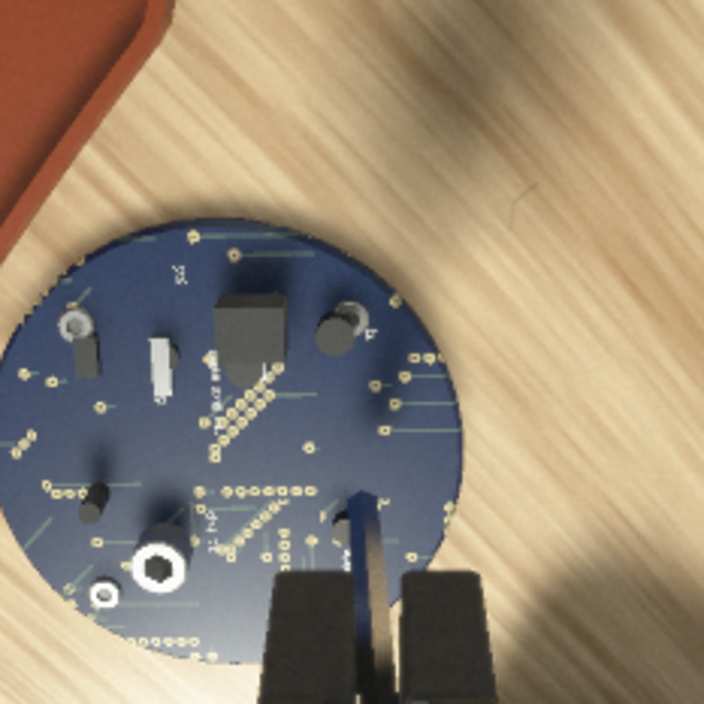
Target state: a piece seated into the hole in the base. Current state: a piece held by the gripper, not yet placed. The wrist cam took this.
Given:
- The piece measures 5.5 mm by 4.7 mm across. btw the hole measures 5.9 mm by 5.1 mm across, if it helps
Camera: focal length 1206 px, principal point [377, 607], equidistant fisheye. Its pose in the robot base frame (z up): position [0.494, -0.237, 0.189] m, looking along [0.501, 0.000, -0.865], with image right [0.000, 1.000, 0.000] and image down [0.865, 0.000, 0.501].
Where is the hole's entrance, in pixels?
[158, 568]
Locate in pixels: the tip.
[363, 504]
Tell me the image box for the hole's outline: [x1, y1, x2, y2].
[143, 554, 173, 583]
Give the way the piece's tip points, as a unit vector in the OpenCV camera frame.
[-0.04, -0.47, 0.88]
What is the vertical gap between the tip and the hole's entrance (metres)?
0.0039 m
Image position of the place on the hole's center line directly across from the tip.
[154, 579]
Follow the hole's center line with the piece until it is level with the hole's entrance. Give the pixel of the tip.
[363, 494]
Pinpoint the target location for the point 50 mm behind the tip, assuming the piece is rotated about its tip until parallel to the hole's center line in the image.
[358, 678]
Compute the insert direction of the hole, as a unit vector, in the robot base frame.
[0.00, 0.00, -1.00]
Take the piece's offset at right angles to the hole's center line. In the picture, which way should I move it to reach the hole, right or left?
left
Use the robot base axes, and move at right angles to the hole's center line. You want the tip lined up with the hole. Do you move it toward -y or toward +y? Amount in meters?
-y, 0.0348 m
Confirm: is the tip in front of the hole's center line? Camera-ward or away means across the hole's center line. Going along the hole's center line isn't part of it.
Yes
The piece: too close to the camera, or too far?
Too close
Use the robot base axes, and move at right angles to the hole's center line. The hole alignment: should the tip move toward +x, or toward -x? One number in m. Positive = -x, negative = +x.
-0.0136
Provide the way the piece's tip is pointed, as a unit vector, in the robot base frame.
[0.03, -0.04, -1.00]
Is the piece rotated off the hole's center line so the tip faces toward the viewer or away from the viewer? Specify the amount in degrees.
Away, 2°
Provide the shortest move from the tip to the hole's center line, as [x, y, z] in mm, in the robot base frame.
[13.6, -34.8, 0.0]
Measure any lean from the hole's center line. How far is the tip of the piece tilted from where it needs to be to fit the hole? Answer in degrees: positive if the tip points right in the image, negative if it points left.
-2°
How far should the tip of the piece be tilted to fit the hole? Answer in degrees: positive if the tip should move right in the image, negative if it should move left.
+2°
